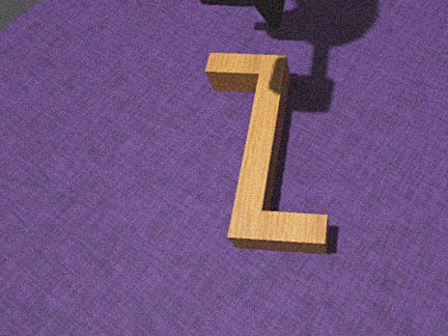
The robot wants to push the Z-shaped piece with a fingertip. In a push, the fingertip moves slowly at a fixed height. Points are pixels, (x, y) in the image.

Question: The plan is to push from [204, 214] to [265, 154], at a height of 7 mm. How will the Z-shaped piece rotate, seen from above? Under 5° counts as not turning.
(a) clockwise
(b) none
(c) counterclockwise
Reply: c
